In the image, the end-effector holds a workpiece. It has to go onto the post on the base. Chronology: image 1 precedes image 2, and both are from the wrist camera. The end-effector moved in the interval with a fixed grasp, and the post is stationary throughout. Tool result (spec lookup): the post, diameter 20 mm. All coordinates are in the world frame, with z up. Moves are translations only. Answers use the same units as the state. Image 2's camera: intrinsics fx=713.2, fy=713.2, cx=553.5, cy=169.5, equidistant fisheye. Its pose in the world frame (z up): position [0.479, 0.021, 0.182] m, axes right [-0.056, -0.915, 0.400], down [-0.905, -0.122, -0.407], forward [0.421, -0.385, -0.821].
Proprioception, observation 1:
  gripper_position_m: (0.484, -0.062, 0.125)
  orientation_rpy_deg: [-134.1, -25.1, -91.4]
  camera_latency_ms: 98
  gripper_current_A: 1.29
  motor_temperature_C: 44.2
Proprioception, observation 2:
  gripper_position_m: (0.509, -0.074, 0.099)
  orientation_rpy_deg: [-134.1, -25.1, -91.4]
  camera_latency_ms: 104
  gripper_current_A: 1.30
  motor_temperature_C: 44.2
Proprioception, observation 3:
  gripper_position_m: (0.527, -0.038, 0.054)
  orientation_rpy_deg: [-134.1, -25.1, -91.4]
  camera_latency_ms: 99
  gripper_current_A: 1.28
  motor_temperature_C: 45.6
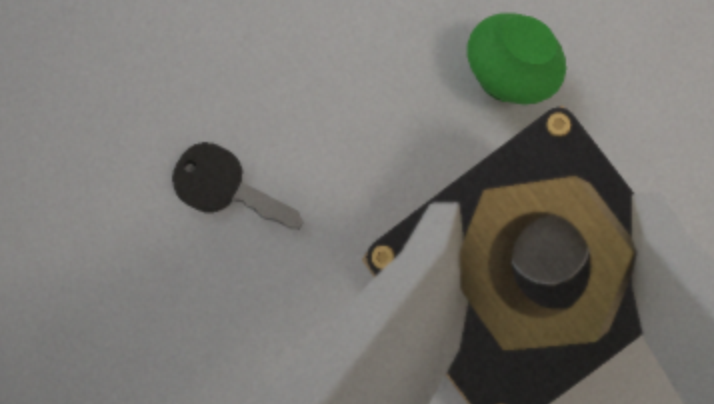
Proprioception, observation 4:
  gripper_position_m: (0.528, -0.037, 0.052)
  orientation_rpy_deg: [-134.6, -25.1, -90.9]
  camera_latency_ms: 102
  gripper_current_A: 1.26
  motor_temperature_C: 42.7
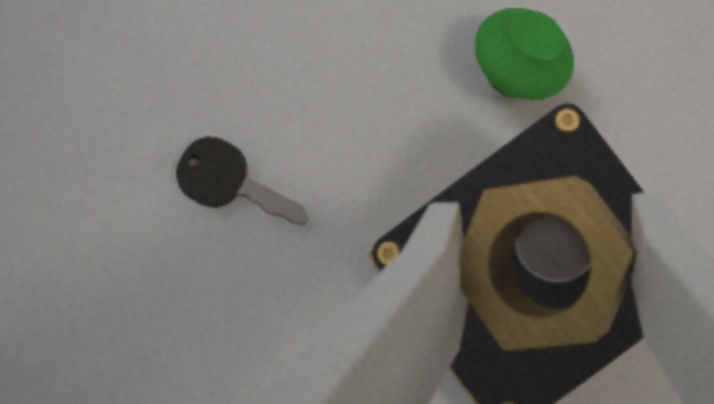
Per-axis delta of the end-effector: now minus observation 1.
(0.044, 0.025, -0.073)
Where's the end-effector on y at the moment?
-0.037 m
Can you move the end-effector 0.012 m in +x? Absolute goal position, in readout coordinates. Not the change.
(0.540, -0.037, 0.052)
